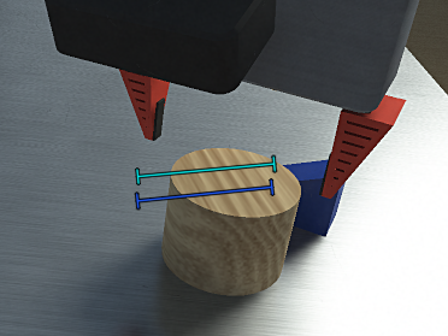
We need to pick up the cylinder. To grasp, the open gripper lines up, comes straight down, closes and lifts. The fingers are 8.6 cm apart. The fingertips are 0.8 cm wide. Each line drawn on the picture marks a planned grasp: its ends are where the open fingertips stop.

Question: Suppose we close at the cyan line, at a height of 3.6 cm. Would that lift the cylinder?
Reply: No
